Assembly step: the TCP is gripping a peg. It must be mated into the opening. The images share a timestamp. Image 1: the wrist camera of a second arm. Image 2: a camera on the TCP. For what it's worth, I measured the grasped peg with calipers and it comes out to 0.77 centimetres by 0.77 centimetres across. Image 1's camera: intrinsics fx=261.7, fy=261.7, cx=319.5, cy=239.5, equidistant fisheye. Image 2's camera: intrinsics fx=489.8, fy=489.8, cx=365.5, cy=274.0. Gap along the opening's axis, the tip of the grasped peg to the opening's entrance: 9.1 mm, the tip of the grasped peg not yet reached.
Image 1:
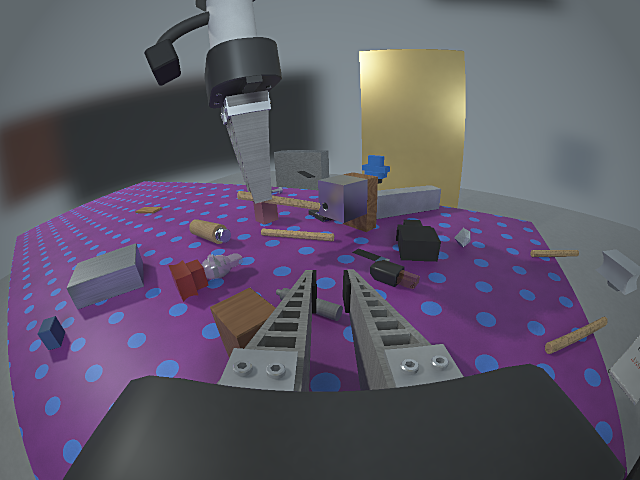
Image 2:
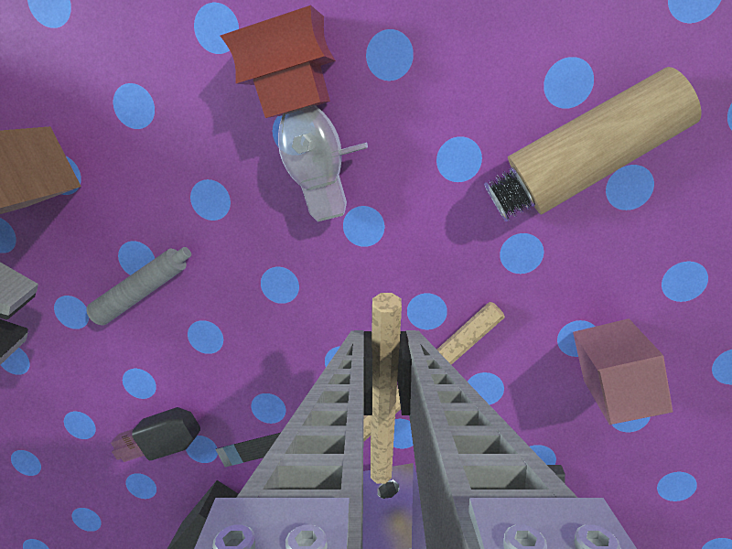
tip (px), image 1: (318, 206)
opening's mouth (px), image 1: (324, 206)
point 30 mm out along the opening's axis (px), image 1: (303, 213)
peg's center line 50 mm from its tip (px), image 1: (273, 199)
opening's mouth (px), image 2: (388, 489)
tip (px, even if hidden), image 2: (380, 474)
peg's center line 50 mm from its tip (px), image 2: (383, 387)
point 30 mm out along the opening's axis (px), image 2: (365, 424)
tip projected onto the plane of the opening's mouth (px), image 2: (387, 493)
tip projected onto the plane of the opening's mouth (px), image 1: (324, 204)

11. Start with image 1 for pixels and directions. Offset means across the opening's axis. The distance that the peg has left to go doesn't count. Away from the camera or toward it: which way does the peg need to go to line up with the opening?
away

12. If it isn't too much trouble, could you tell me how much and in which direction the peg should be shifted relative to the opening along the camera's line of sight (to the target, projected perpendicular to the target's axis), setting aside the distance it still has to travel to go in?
0.9 mm away from the camera

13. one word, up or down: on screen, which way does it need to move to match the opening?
down

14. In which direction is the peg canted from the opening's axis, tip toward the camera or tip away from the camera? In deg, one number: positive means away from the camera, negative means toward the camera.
-10

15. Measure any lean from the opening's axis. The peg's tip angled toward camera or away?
toward

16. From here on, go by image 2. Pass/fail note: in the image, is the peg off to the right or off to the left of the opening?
Off to the left
